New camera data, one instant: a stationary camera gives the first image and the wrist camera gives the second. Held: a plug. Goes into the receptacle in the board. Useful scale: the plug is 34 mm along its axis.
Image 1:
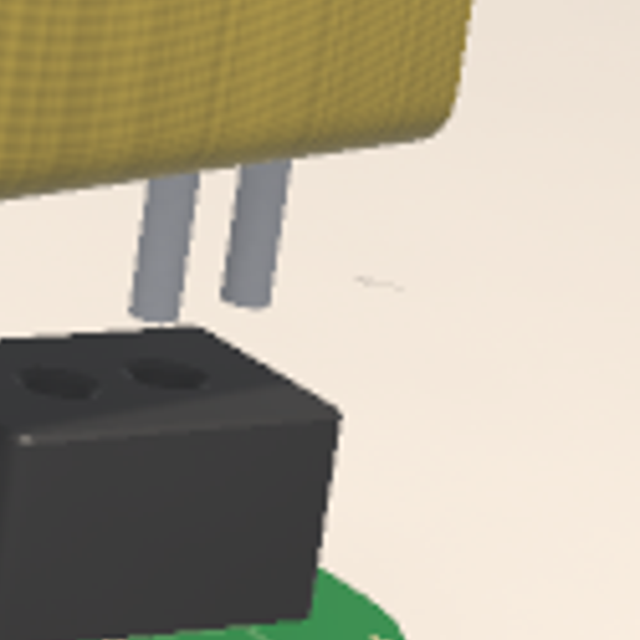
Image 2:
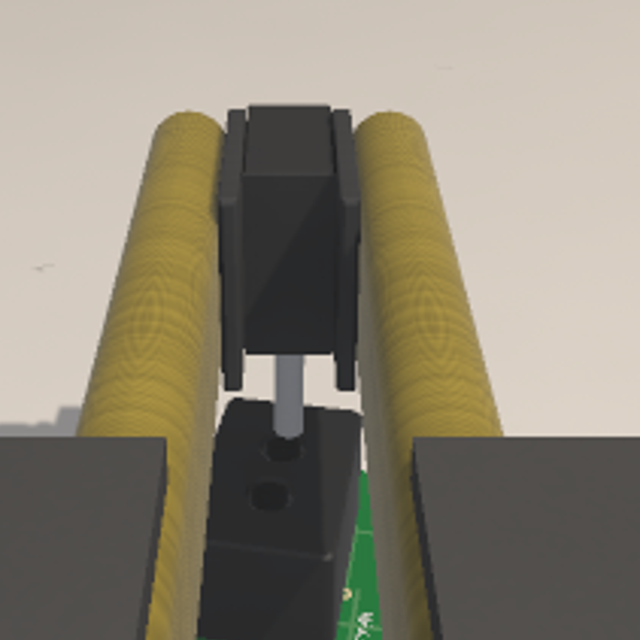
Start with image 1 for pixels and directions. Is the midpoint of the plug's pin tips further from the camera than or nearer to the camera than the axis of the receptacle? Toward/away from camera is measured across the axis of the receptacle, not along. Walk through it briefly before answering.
Image 1: tip at x=199, y=307, receptacle at x=112, y=378
Image 2: tip at x=289, y=406, receptacle at x=276, y=468
Let g be the gap along the axis, d the offset away from image 1's camera, and s the offset to the right in image 1
s ≈ 4.7 mm
In image 1 it looks 5.2 mm out along the axis: 0.95 g + 0.32 d = 5.2
In image 2 it looks 1.5 mm across the axis (right is positive): -0.67 d + 0.74 s = 1.5
Solving: g = 4.5 mm, d = 3.0 mm
Final answer: further

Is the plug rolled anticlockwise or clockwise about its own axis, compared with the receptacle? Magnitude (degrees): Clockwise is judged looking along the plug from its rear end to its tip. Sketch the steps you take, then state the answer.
Across its tip, its midline runs from x=182, y=300 to x=216, y=315
Matched to the receptacle, that would run from x=186, y=299 to x=213, y=315
So it's rolled about 10° anticlockwise
Final answer: 10° anticlockwise

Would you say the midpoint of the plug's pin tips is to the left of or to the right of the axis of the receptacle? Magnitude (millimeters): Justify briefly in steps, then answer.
Tip at x=199, y=307, receptacle at x=112, y=378
Gap along the axis ≈ 4.5 mm
Pushed straight in, it lands at x=189, y=375
Its miss has a component of 75.5 px to the right
Scale that way ≈ 16.22 px/mm
Offset = 75.5 / 16.22 = 4.7 mm
Final answer: 4.7 mm right

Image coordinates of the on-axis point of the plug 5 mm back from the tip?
x=211, y=231

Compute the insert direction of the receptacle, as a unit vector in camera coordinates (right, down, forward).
[-0.10, 0.96, 0.28]

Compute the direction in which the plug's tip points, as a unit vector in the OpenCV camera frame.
[-0.10, 0.96, 0.28]

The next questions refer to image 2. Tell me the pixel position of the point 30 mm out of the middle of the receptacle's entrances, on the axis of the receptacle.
x=275, y=233

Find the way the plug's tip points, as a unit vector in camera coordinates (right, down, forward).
[0.00, 0.90, 0.43]

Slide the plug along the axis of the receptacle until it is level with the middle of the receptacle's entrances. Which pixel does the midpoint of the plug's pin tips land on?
x=289, y=437

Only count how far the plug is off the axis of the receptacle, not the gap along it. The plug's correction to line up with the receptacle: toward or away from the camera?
Toward
